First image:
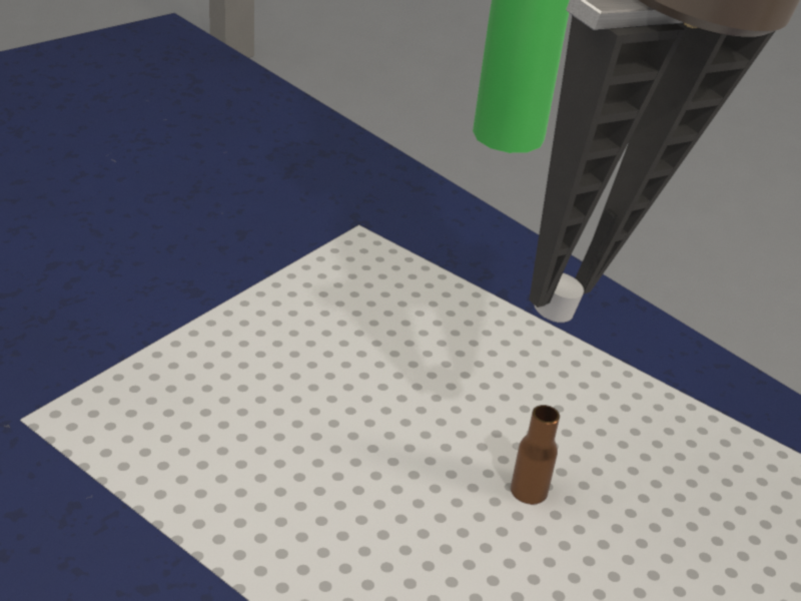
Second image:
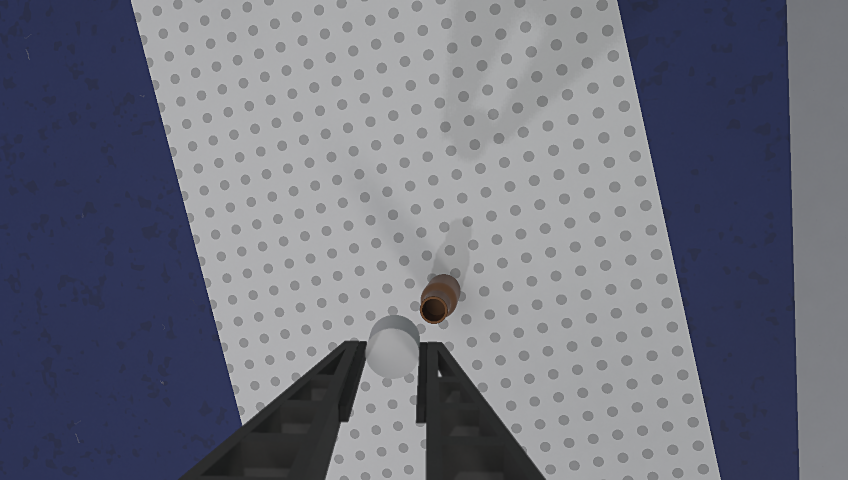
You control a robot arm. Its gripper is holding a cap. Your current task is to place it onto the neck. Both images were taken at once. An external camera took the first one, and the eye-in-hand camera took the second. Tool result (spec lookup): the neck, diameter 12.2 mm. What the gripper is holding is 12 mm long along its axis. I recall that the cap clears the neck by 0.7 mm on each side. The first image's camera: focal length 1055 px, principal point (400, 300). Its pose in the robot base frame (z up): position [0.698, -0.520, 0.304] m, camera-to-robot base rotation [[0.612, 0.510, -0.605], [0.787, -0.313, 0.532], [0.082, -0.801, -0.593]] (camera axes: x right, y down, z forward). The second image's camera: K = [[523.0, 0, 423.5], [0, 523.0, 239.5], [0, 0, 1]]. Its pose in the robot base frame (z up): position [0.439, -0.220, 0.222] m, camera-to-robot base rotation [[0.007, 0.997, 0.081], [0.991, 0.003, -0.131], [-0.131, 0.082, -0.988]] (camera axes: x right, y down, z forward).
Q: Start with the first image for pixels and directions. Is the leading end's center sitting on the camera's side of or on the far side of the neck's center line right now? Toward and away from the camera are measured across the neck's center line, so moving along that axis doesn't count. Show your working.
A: The first image: leading end at (553, 309), neck at (546, 413)
The second image: leading end at (394, 338), neck at (433, 310)
Let g be the gap along the axis, d the offset away from the first image's camera, and s the offset to the right in the first image
s ≈ -6.2 mm
In the first image it looks 40.8 mm out along the axis: 0.75 g + 0.66 d + 0.01 s = 40.8
In the second image it looks 13.8 mm out along the axis: 0.24 g - 0.88 d + 0.4 s = 13.8
Solving: g = 57.1 mm, d = -2.9 mm
Answer: camera's side
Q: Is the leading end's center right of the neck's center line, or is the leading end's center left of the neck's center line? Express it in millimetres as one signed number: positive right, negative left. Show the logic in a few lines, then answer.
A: Leading end at (553, 309), neck at (546, 413)
Gap along the axis ≈ 56.8 mm
Pushed straight on, it lands at (531, 415)
Its miss has a component of 14.5 px left
Scale that way ≈ 2.36 px/mm
Offset = 14.5 / 2.36 = 6.1 mm
Answer: -6.1
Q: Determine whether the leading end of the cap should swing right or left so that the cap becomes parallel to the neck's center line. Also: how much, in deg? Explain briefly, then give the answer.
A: Leading end at (553, 309)
10 mm back along its center line: (561, 289)
If it were straight, that would be at (557, 288)
The difference has a component of 4.3 px right
At about 2.59 px/mm, that's 4.3 / 2.59 = 1.7 mm
Its back end leans asin(1.7 / 10) = 10° that way, so its leading end points left
Answer: 10° right
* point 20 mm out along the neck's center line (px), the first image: (554, 378)
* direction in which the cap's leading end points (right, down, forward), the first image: [-0.25, 0.77, 0.59]
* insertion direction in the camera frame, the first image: [-0.08, 0.80, 0.59]
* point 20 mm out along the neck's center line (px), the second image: (427, 321)
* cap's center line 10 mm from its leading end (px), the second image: (392, 350)
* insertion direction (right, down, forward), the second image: [0.13, -0.08, 0.99]
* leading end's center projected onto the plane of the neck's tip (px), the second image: (419, 302)
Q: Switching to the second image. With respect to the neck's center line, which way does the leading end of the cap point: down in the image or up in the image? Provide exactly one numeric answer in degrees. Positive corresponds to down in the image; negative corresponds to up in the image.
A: -7
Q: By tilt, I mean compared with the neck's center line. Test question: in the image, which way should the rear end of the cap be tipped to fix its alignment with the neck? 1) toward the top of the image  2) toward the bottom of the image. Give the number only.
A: 1
